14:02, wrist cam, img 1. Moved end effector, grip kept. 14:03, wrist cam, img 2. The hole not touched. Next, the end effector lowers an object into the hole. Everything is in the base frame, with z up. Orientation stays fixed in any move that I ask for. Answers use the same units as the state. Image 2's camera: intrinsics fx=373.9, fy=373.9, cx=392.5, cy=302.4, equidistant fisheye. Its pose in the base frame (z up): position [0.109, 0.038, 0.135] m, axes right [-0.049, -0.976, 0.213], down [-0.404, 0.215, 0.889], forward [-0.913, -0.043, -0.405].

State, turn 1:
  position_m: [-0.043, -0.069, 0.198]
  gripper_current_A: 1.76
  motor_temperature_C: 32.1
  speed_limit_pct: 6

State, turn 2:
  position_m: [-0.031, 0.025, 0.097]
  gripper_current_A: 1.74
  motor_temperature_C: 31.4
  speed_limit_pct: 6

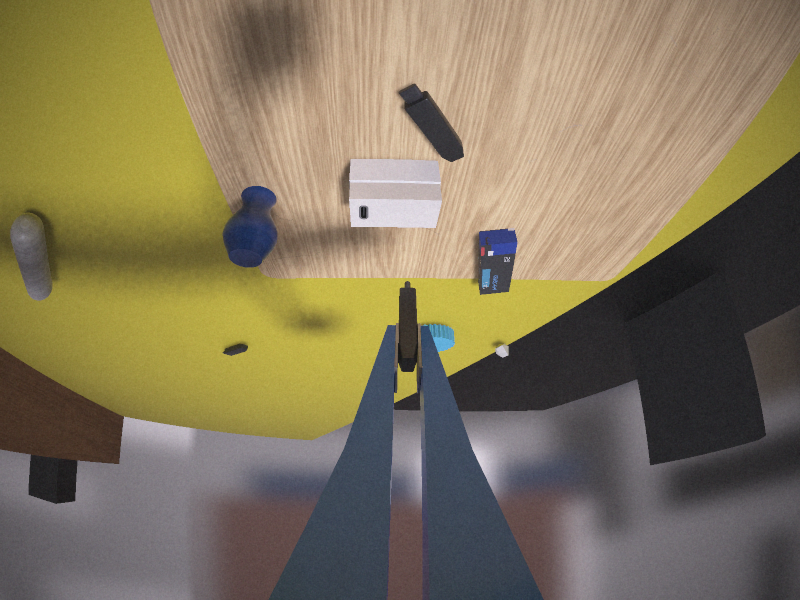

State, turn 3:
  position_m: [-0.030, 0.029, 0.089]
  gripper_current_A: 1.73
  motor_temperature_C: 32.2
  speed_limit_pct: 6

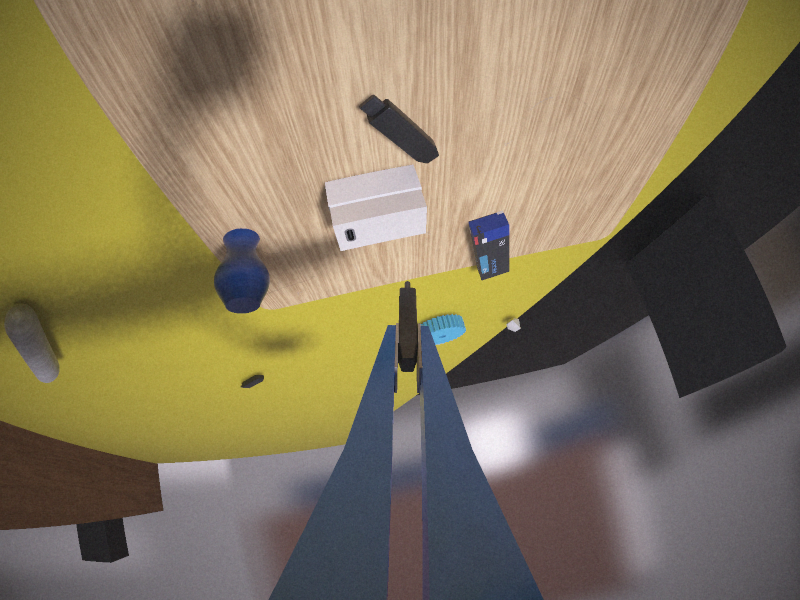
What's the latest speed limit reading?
6%
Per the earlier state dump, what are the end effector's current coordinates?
[-0.030, 0.029, 0.089]
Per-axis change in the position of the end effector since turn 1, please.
[0.013, 0.098, -0.109]
